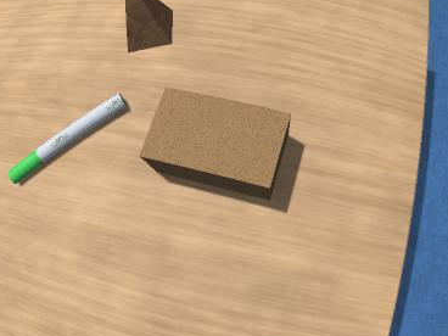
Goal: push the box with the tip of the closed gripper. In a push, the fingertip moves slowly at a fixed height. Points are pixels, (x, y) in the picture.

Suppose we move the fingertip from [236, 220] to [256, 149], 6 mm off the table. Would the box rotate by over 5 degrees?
Yes
